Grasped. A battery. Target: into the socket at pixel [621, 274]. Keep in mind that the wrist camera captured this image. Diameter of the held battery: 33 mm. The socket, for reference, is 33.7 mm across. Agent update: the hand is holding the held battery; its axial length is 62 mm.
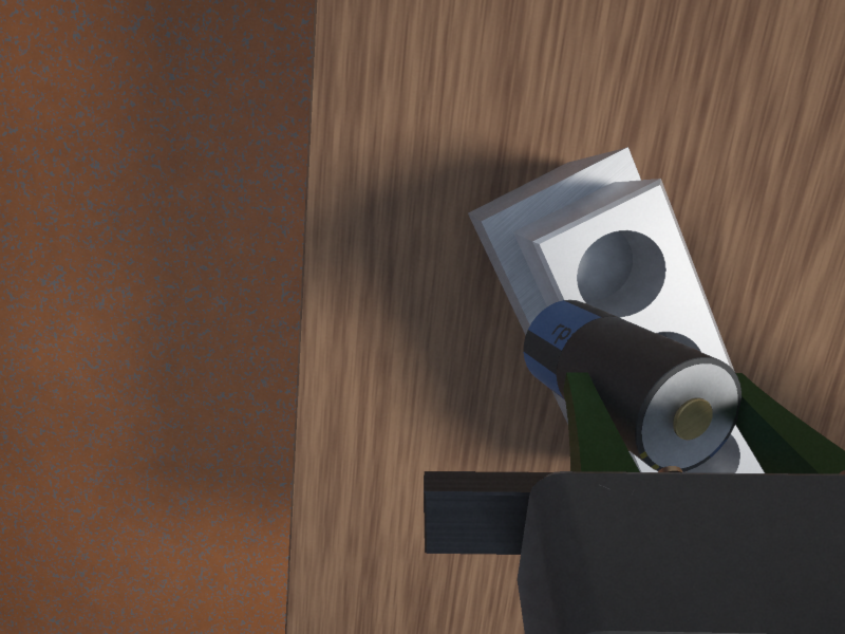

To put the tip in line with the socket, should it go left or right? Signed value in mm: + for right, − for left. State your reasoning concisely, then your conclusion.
Tip at (563, 342), socket at (621, 274)
Gap along the axis ≈ 11.6 mm
Pushed straight in, it lands at (555, 334)
Its miss has a component of 60.5 px left
Scale that way ≈ 2.6 px/mm
Offset = 60.5 / 2.6 = 23.3 mm
Answer: +23.3
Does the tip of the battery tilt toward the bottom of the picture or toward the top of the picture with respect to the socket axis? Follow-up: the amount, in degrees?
Up, 2 degrees
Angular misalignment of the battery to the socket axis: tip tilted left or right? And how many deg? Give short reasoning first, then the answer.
Tip at (563, 342)
50 mm back along its center line: (660, 399)
If it were straight, that would be at (608, 395)
The difference has a component of 55.6 px right
At about 3.67 px/mm, that's 55.6 / 3.67 = 15.1 mm
Its back end leans asin(15.1 / 50) = 18° that way, so its tip points left
Answer: Left, 18 degrees
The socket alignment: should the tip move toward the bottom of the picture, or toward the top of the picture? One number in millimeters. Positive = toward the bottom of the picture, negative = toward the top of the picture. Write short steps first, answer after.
Tip at (563, 342), socket at (621, 274)
Gap along the axis ≈ 11.6 mm
Pushed straight in, it lands at (555, 334)
Its miss has a component of 59.9 px toward the bottom of the picture
Scale that way ≈ 2.53 px/mm
Offset = 59.9 / 2.53 = 23.7 mm
Answer: -23.7
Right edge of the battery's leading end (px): (601, 338)
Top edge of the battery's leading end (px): (567, 299)
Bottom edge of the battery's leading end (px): (559, 383)
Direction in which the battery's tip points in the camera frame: [-0.28, -0.27, 0.92]
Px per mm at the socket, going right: 2.7
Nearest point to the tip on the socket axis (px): (633, 279)
